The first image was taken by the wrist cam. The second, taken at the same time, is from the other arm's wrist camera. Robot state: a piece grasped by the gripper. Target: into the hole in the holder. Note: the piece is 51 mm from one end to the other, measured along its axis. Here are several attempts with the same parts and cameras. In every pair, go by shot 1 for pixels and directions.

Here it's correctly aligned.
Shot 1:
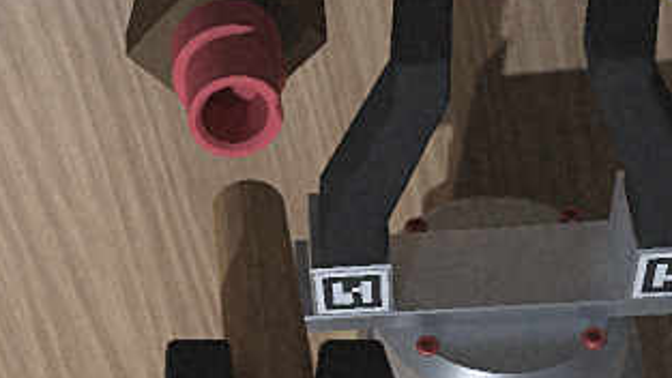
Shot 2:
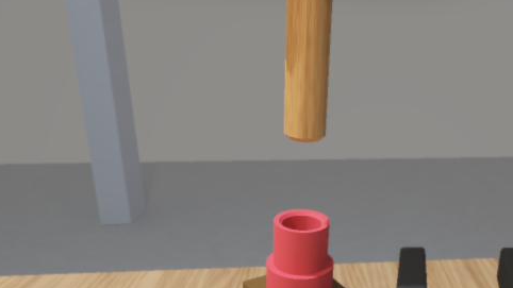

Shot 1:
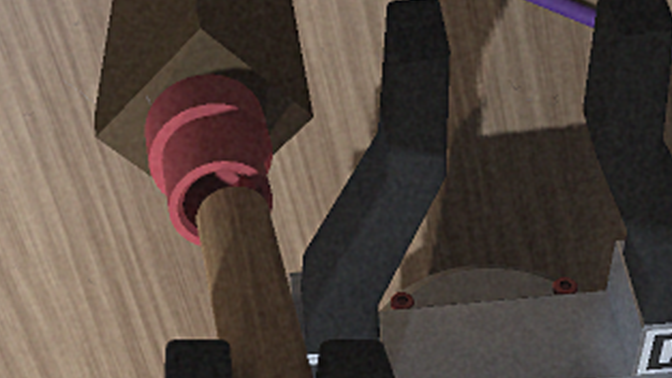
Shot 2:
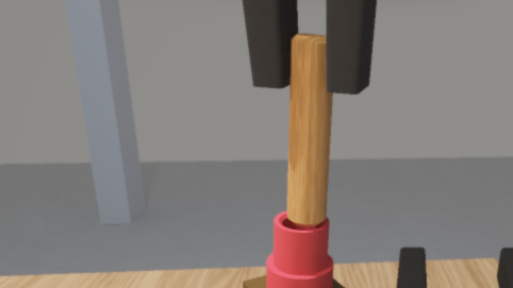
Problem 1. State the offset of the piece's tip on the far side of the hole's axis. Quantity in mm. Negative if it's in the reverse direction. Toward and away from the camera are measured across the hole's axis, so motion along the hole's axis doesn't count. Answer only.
1.1
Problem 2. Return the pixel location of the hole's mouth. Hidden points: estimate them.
(220, 205)
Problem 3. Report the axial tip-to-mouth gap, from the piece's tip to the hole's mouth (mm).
0.8

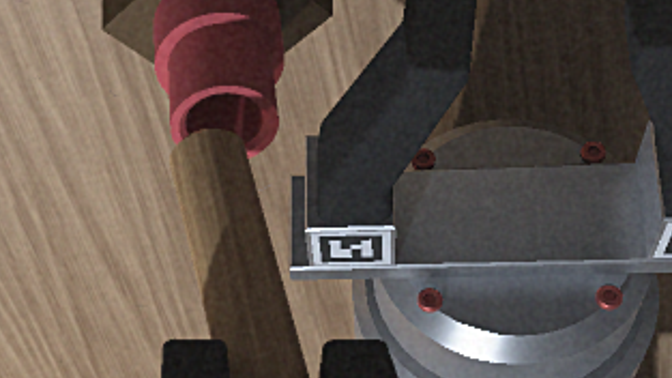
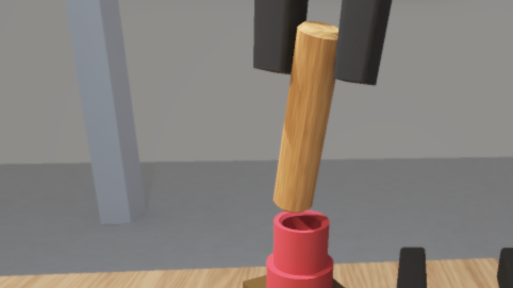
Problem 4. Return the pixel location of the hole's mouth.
(224, 126)
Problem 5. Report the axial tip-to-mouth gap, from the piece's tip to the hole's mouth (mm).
4.5

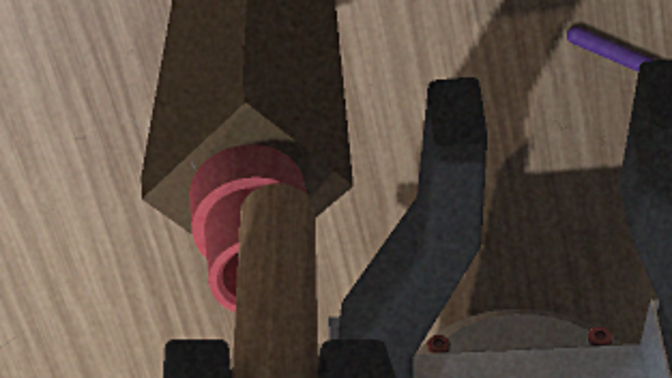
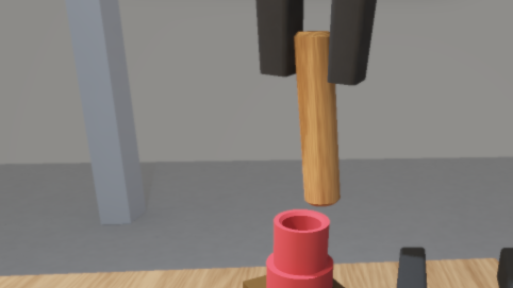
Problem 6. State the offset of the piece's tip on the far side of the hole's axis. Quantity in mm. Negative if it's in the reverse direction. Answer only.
-13.5
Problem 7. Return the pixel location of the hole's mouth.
(258, 278)
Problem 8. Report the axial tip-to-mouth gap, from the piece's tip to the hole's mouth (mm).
0.8

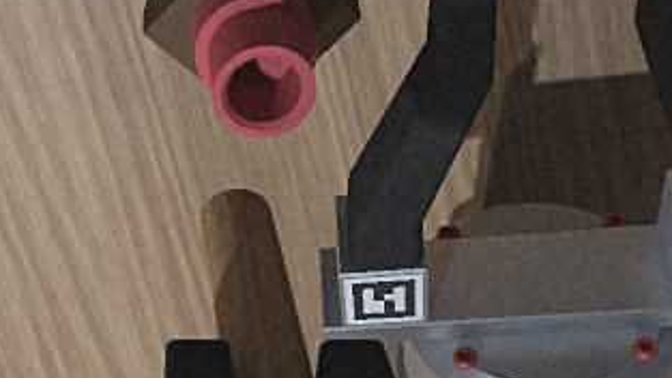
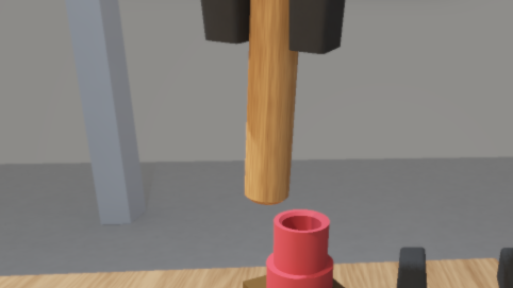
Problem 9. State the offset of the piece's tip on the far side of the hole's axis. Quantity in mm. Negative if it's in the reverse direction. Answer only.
13.4
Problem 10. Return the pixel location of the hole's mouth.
(264, 93)
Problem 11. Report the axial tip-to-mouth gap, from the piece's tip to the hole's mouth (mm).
11.7

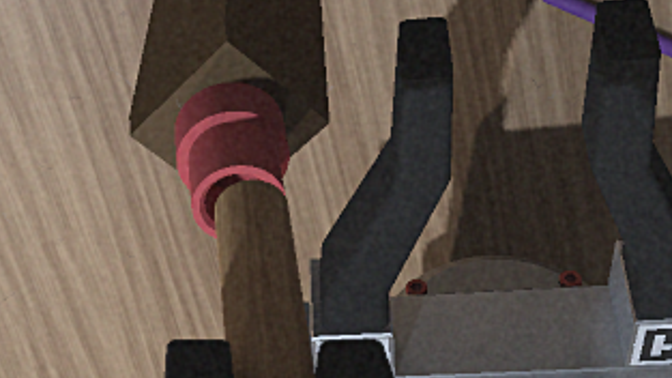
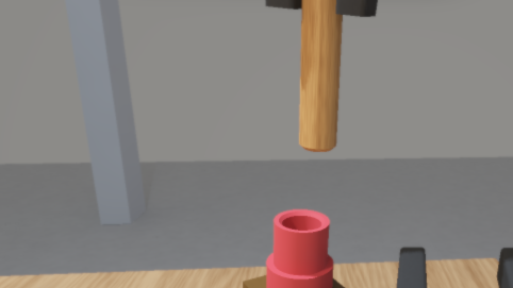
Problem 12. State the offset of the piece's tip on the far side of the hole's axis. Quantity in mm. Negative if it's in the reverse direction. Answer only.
-13.1
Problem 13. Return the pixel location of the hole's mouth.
(238, 204)
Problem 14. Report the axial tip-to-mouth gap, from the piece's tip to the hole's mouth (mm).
18.3
